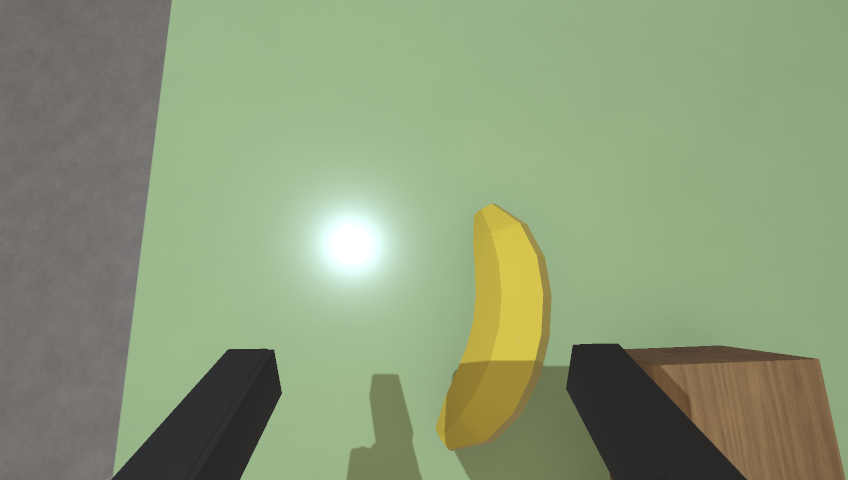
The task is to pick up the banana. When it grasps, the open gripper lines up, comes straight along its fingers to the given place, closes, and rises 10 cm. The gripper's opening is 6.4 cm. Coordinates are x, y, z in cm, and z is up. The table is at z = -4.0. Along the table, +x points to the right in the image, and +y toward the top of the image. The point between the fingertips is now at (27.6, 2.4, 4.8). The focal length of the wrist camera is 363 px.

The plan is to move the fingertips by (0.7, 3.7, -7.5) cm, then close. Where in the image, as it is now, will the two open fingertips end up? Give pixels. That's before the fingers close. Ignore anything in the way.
(367, 253) and (512, 251)

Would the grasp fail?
Yes.

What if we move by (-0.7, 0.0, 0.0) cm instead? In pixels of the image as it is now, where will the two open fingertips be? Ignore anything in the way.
(245, 371) and (535, 366)

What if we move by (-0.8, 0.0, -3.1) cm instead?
(293, 352) and (503, 349)

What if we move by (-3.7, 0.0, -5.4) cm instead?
(235, 344) and (409, 341)
